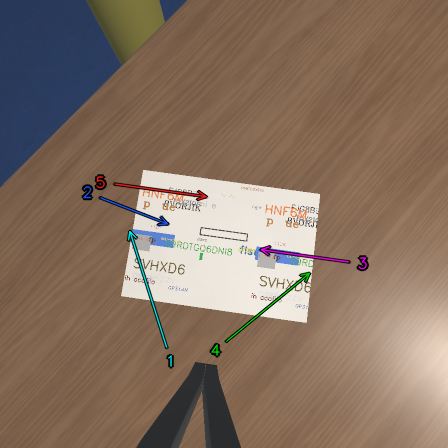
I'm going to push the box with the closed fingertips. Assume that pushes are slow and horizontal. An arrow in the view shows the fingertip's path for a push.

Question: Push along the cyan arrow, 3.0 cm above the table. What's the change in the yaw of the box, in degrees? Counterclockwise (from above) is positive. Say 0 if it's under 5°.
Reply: -32
